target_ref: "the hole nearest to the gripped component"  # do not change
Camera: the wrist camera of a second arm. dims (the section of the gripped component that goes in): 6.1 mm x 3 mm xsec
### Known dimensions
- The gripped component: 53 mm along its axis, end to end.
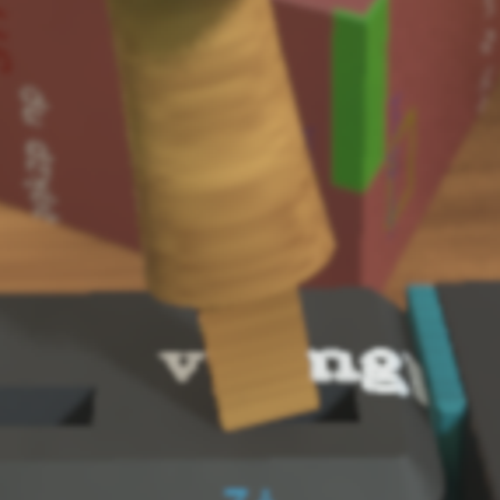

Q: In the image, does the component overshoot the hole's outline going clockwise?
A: No.
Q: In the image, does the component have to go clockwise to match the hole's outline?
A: Yes.
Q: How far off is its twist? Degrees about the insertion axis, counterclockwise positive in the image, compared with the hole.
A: +9
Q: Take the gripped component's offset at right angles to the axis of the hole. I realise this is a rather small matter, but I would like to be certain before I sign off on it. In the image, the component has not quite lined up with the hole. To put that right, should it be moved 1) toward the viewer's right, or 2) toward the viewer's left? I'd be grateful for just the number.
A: 1
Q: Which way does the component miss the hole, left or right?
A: left
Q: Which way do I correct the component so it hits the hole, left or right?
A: right
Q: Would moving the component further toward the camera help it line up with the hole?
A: No
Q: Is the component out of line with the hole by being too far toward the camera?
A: Yes
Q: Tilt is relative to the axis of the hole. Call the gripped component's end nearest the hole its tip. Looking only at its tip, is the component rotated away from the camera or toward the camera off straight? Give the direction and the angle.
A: Away from the camera, 4°
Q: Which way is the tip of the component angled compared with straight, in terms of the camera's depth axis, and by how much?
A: Away from the camera, 4°
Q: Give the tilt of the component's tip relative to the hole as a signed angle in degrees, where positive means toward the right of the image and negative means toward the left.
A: +9°
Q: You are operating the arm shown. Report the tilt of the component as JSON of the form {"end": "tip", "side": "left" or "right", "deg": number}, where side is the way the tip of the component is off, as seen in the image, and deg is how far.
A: {"end": "tip", "side": "right", "deg": 9}
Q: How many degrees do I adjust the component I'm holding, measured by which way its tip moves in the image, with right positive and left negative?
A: -9°
